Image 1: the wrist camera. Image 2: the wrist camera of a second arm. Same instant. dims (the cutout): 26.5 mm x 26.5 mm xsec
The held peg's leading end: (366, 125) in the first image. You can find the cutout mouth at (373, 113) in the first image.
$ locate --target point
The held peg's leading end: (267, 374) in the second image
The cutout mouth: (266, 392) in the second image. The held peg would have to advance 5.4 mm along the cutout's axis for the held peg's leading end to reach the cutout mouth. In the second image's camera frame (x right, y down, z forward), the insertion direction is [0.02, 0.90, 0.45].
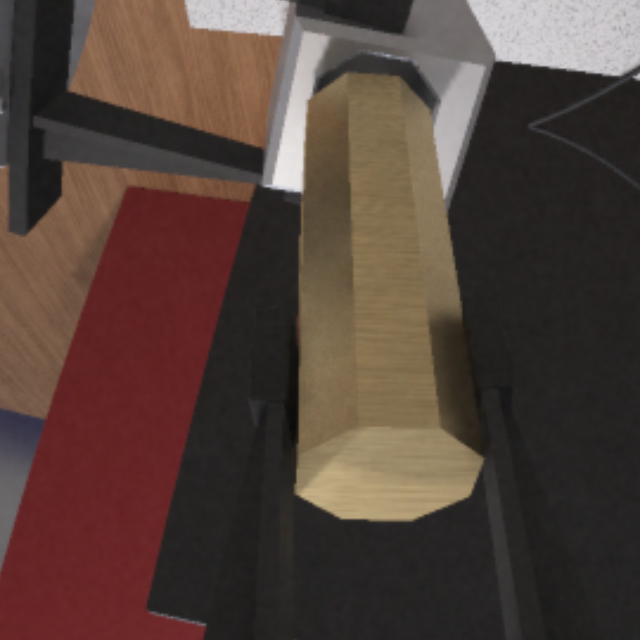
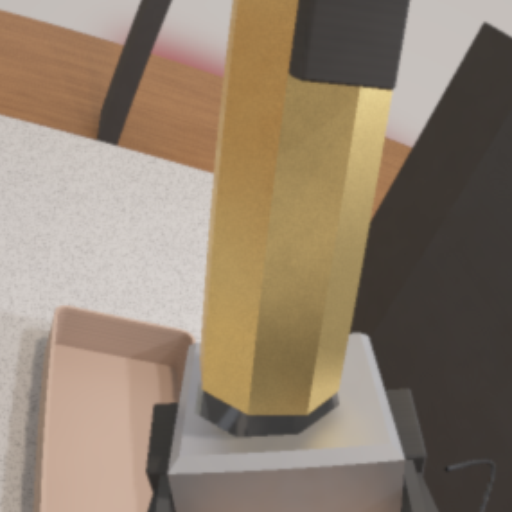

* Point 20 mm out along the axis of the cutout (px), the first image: (380, 156)
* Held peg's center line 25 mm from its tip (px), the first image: (370, 200)
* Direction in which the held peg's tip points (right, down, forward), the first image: [-0.07, -0.62, 0.78]
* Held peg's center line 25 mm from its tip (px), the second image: (282, 256)
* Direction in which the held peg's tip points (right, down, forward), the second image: [-0.14, 0.89, 0.42]
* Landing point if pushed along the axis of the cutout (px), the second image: (269, 397)
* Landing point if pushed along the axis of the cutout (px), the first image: (364, 114)

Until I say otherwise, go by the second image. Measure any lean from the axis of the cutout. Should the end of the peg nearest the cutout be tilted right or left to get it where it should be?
right

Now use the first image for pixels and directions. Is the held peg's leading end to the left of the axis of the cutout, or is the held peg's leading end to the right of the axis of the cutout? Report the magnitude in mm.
2 mm left

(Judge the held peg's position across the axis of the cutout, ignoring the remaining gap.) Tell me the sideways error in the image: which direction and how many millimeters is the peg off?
Left, 2 mm
